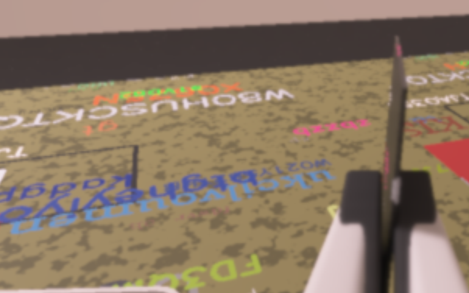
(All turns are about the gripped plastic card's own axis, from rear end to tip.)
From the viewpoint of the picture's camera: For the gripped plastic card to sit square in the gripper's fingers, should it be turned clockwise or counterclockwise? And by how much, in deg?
counterclockwise, 5°
